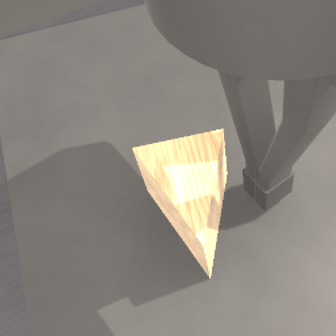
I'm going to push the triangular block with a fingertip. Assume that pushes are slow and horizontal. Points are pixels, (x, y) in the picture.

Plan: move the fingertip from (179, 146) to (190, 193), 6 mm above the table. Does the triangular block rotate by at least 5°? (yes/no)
no
